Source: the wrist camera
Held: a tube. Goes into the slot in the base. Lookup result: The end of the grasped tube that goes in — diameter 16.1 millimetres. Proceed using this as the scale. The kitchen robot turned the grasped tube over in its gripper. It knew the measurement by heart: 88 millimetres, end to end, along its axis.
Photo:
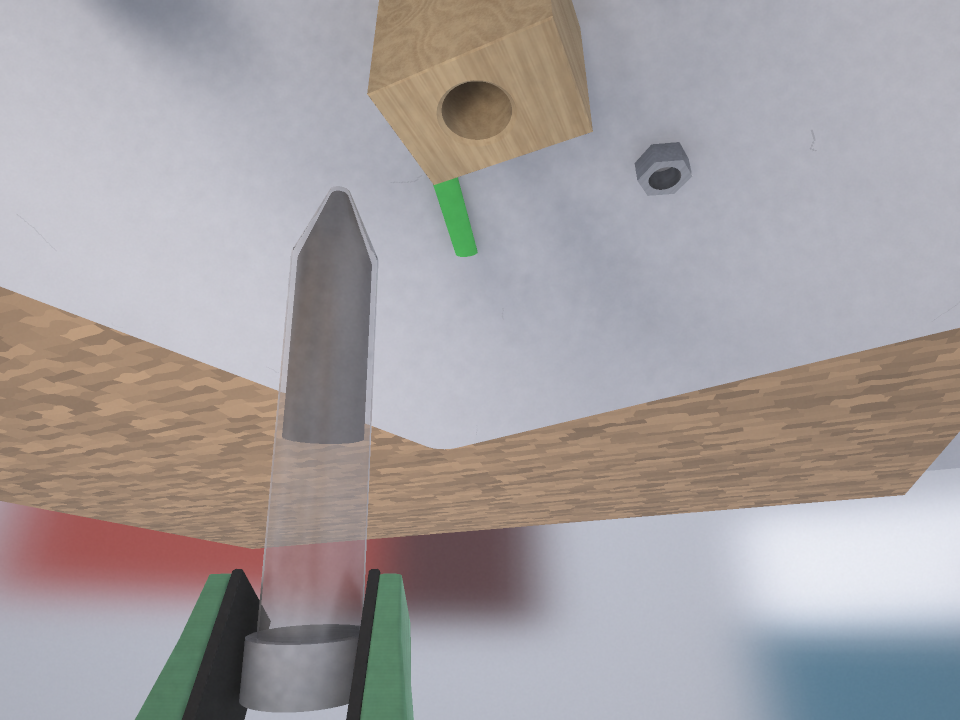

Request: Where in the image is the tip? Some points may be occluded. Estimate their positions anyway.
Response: (339, 192)
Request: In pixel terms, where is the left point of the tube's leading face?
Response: (329, 191)
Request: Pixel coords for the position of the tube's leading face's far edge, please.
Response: (340, 197)
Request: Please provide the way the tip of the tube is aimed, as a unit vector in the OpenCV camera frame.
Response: [-0.01, -0.96, 0.29]
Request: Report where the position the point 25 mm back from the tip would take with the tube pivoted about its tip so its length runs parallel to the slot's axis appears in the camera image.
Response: (324, 300)
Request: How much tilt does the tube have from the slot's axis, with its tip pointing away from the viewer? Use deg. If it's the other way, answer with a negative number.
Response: -9.7
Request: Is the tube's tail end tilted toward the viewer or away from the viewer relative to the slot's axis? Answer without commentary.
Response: away
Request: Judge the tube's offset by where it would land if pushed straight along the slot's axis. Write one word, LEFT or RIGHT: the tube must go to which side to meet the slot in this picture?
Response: RIGHT
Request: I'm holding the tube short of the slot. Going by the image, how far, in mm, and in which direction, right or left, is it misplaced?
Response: 28 mm, left
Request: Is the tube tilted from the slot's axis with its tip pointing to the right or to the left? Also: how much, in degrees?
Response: 2.1 degrees left
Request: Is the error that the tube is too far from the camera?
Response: No
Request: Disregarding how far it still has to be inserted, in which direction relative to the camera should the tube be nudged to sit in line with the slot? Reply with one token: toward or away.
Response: away
